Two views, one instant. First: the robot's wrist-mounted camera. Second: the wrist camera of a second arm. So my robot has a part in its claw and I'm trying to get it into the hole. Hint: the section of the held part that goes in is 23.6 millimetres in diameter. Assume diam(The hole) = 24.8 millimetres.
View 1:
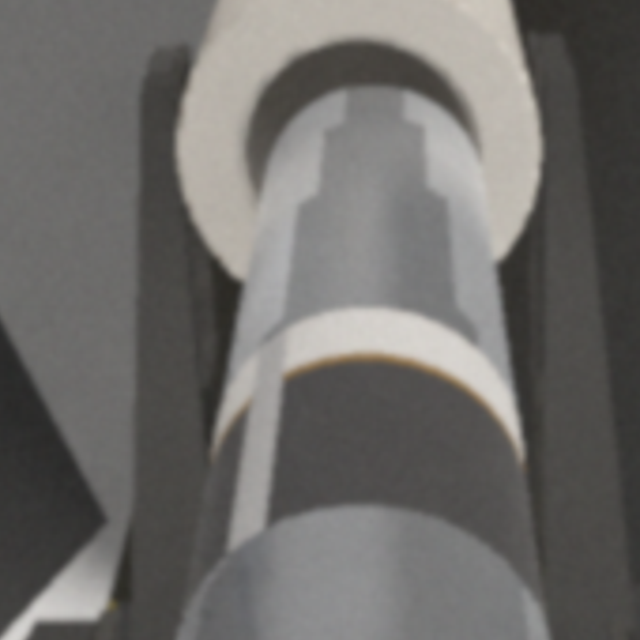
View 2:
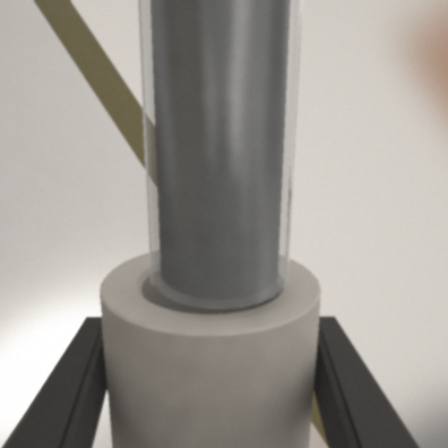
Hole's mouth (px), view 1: (359, 155)
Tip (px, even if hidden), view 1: (374, 191)
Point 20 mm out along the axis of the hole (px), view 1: (356, 214)
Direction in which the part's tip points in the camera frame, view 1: [-0.02, -0.45, 0.89]
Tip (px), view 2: (219, 281)
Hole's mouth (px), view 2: (210, 281)
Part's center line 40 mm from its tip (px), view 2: (220, 31)
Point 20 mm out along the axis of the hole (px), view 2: (210, 170)
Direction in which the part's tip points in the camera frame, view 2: [0.00, 0.92, 0.38]
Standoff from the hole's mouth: 1.4 mm
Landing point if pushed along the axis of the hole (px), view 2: (219, 289)
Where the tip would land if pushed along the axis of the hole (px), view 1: (374, 187)
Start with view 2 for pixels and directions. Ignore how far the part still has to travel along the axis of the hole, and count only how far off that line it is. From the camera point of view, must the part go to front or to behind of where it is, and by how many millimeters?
To behind, 3.6 mm
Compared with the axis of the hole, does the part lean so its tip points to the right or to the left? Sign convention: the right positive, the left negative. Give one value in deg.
0
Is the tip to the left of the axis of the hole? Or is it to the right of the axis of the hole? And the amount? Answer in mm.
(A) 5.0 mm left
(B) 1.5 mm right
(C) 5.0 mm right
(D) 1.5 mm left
B
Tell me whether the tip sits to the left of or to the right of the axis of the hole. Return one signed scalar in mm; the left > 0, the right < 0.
-1.5
